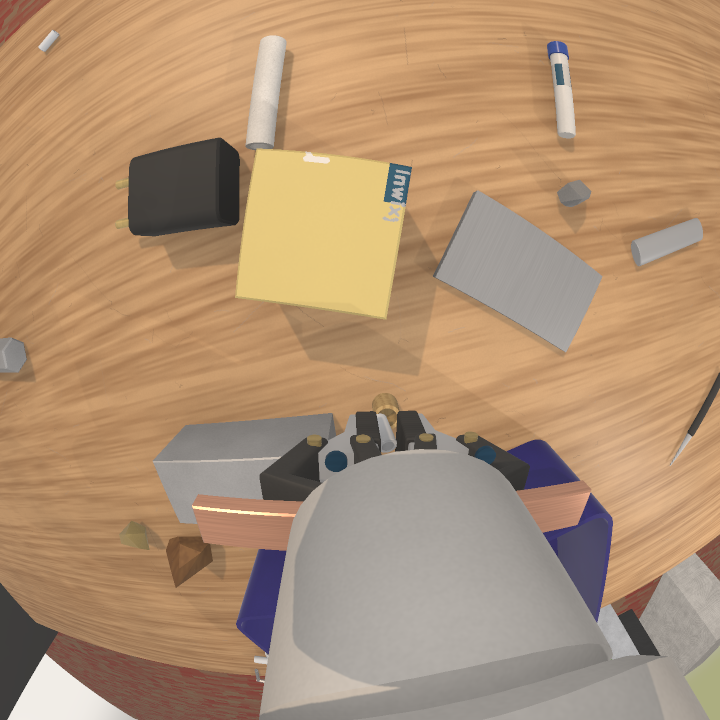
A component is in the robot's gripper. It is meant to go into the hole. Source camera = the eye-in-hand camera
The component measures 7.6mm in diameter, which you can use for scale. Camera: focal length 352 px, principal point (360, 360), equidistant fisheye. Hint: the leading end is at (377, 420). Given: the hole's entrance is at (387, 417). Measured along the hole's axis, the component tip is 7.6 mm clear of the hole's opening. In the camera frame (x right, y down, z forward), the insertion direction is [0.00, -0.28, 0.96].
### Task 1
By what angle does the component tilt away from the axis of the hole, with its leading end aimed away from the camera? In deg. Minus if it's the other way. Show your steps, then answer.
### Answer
If it were straight, the component would be seen about 27° from end-on
It's seen about 46° from end-on
Its rear end leans 46 - 27 = 19° away from the camera, so its leading end points towards the camera
So: -19

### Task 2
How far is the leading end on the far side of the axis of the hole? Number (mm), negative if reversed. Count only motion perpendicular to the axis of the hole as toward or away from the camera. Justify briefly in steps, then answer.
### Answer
Leading end at (377, 420), hole at (387, 417)
Gap along the axis ≈ 7.6 mm
Pushed straight in, it lands at (377, 412)
Its miss has a component of 6.3 px towards the camera
Scale that way ≈ 2.09 px/mm
Offset = 6.3 / 2.09 = 3.0 mm
So: -3.0

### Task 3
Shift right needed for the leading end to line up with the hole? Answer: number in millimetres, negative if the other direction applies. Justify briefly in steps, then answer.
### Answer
Leading end at (377, 420), hole at (387, 417)
Gap along the axis ≈ 7.6 mm
Pushed straight in, it lands at (377, 412)
Its miss has a component of 9.3 px left
Scale that way ≈ 2.33 px/mm
Offset = 9.3 / 2.33 = 4.0 mm
So: +4.0

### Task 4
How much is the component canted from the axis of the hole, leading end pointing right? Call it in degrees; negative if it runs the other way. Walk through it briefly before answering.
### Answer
Leading end at (377, 420)
10 mm back along its center line: (384, 437)
If it were straight, that would be at (379, 432)
The difference has a component of 4.7 px right
At about 2.59 px/mm, that's 4.7 / 2.59 = 1.8 mm
Its rear end leans asin(1.8 / 10) = 10° that way, so its leading end points left
So: -10

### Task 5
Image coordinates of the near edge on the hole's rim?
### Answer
(385, 408)

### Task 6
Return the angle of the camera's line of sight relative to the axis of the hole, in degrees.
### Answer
26

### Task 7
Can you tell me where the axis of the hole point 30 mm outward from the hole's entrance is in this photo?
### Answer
(392, 454)

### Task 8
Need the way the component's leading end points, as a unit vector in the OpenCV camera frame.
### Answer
[-0.23, -0.54, 0.81]
